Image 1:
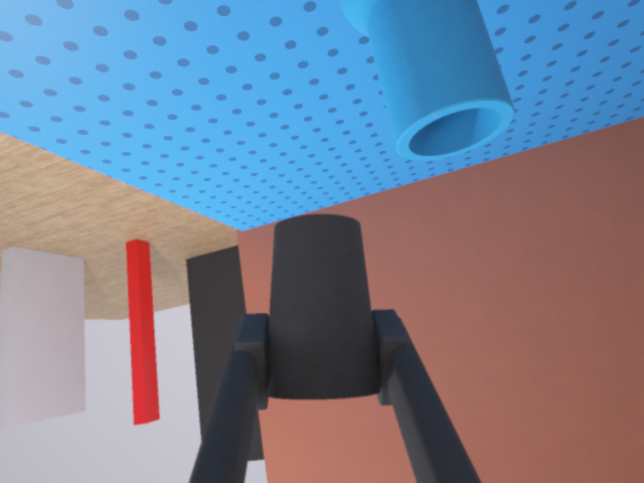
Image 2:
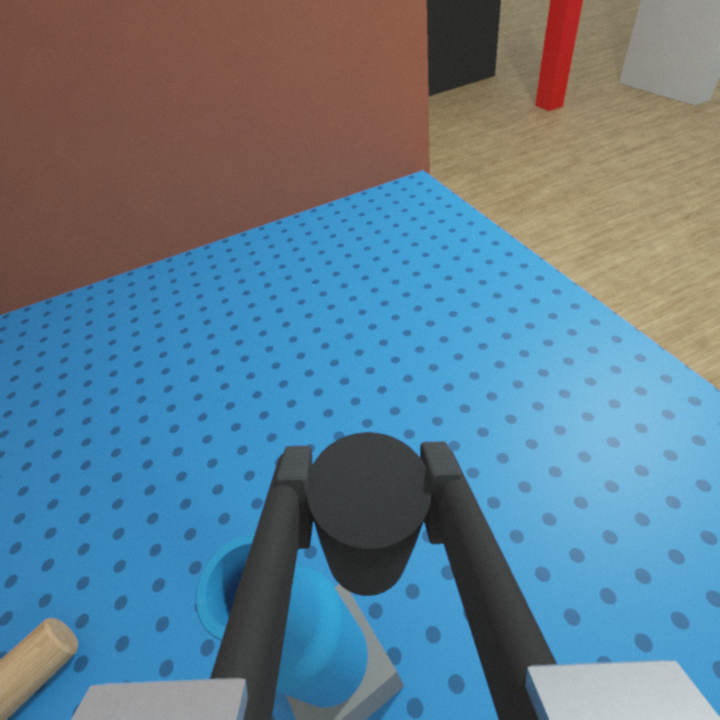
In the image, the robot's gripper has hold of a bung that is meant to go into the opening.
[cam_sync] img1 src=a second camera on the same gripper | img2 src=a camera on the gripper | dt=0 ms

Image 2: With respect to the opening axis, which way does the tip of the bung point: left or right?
left
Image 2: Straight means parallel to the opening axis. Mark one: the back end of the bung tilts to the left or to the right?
right
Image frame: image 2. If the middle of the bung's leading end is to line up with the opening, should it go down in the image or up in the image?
down
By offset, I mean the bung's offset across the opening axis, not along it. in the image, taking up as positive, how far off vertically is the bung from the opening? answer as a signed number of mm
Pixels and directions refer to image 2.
+1 mm
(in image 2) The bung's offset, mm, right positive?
41 mm
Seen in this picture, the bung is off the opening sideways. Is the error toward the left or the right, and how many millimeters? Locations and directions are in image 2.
Toward the right, 41 mm
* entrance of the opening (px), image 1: (453, 134)
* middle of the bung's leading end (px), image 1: (317, 227)
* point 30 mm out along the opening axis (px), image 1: (484, 239)
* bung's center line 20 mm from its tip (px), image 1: (320, 307)
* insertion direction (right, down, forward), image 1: [-0.17, -0.95, 0.27]
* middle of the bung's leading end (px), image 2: (366, 552)
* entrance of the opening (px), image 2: (244, 583)
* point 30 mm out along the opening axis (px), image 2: (206, 551)
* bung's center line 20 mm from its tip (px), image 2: (367, 522)
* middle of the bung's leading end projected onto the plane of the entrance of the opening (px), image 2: (375, 574)
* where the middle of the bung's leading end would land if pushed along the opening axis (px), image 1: (304, 155)
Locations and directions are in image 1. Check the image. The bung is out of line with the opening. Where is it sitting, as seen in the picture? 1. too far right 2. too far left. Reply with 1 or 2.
2
